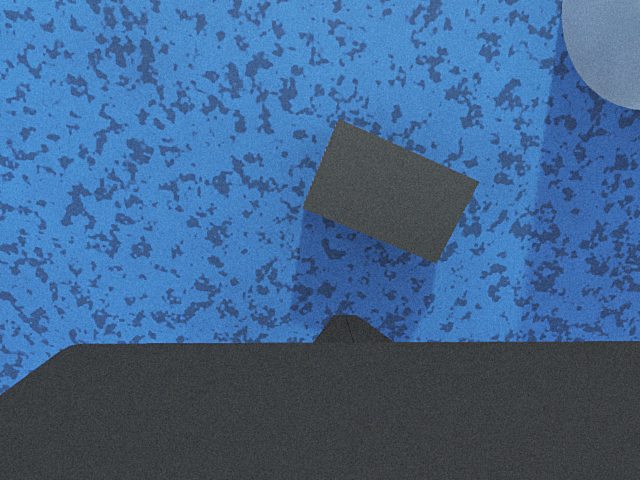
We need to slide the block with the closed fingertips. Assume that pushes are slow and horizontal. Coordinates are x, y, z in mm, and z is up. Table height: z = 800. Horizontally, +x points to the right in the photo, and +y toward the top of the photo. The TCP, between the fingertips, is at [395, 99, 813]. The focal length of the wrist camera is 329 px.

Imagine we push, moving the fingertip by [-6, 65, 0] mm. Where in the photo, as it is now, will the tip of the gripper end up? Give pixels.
[329, 149]

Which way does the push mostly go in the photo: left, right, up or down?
up

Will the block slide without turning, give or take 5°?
No
